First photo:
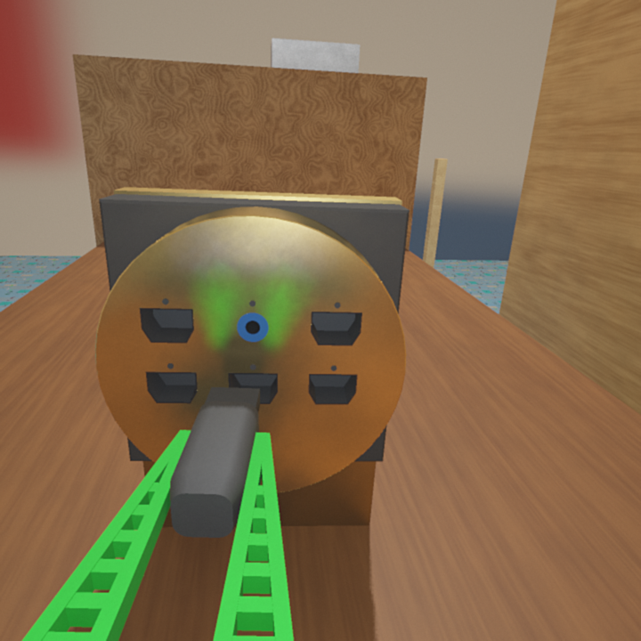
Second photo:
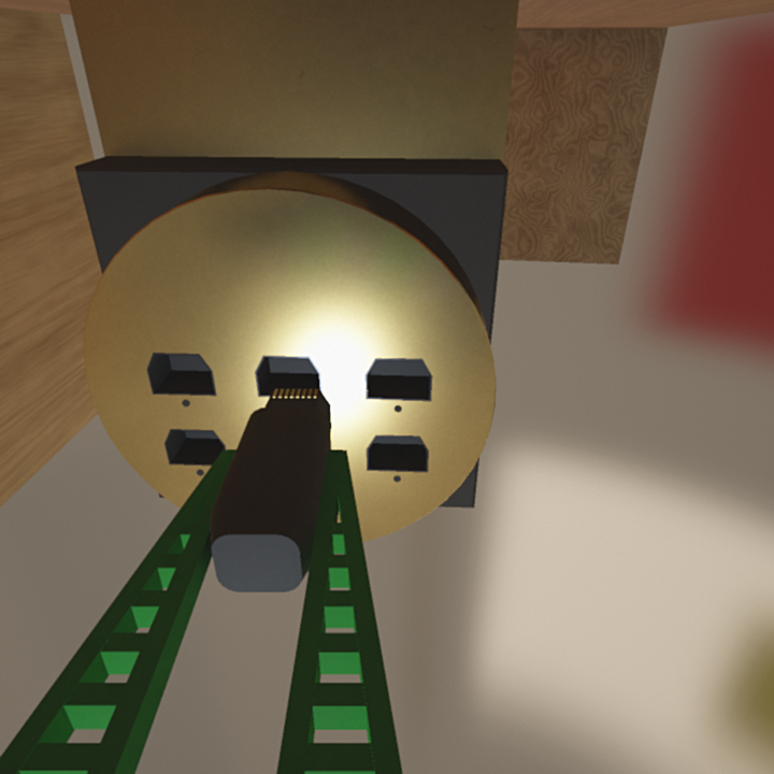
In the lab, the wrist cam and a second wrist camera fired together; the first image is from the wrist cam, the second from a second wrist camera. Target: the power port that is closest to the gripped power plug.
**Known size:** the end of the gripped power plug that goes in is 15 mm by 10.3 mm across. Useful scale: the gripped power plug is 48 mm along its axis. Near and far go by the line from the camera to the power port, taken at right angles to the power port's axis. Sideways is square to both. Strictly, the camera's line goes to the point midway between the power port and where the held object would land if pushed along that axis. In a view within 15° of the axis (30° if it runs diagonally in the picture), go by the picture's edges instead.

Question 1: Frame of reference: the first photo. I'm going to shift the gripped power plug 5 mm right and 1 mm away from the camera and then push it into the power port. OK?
Not yet. Swing the gripped power plug's tail end 2.4 degrees right, pivoting on its tip. Then make that move, and slide it straight in.
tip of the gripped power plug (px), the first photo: x=236, y=401
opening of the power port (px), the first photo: x=253, y=388
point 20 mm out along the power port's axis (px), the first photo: x=248, y=420
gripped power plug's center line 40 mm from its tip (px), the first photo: x=209, y=490
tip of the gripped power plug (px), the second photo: x=298, y=407
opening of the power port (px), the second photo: x=288, y=377
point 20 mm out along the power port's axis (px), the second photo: x=270, y=421
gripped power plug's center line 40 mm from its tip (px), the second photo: x=266, y=529
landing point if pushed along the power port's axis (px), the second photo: x=307, y=383
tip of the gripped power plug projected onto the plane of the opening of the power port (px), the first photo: x=239, y=384
